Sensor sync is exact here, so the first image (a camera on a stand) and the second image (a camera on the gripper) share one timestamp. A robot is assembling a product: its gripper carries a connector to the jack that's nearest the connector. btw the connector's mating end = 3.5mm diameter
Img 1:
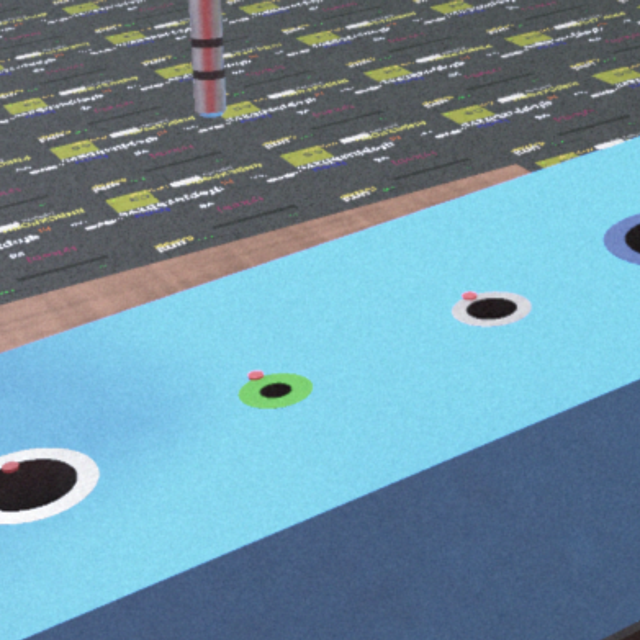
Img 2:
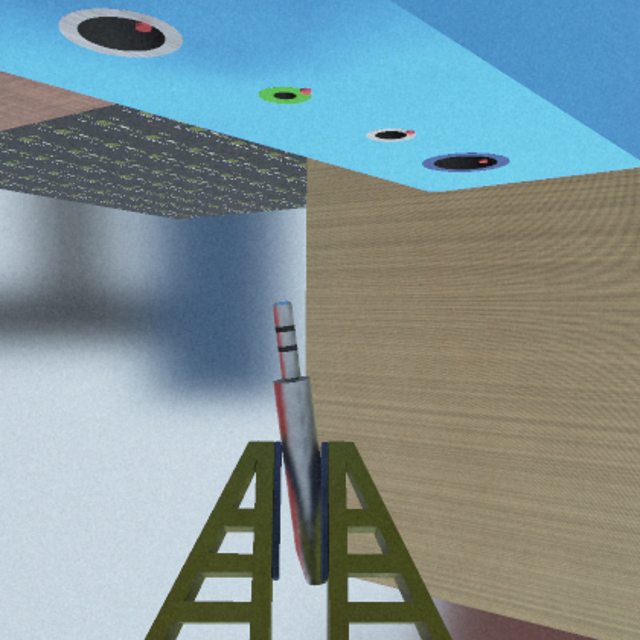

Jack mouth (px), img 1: (275, 390)
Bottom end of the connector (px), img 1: (211, 114)
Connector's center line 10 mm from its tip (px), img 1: (206, 24)
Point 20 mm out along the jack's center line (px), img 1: (255, 239)
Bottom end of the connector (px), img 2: (281, 301)
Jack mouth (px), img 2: (284, 95)
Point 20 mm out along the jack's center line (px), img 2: (284, 214)
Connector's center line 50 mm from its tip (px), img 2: (315, 564)
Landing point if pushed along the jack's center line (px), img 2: (282, 89)
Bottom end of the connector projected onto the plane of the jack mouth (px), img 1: (250, 392)
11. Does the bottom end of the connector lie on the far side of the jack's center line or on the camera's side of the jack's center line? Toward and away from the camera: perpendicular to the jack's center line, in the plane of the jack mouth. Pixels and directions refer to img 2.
Camera's side
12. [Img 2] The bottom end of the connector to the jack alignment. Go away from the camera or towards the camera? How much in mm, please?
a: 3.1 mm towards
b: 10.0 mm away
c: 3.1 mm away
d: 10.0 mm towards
c
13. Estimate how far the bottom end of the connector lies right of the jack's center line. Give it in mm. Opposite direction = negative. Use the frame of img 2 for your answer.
-0.5
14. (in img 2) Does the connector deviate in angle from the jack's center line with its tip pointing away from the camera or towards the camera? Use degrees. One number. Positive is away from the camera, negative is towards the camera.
-3
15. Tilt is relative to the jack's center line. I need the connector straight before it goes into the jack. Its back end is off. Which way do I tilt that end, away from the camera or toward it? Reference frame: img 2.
Toward the camera.
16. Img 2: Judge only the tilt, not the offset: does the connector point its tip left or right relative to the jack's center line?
Left
